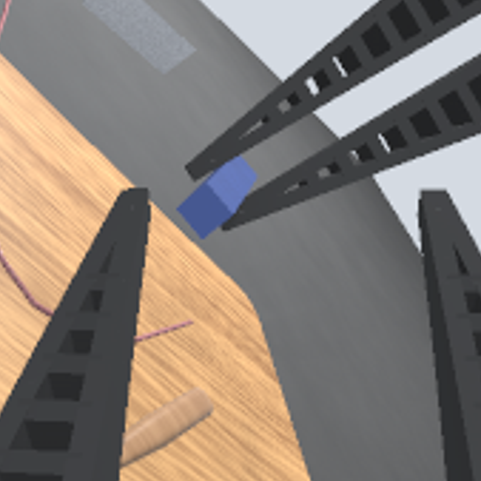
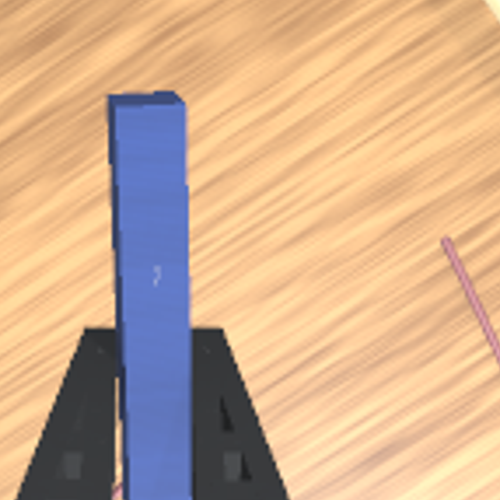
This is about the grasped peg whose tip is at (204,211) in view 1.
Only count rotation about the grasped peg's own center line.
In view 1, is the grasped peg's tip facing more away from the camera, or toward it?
toward

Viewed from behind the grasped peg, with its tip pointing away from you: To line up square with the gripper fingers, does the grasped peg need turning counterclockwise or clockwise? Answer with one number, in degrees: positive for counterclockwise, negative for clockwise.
9
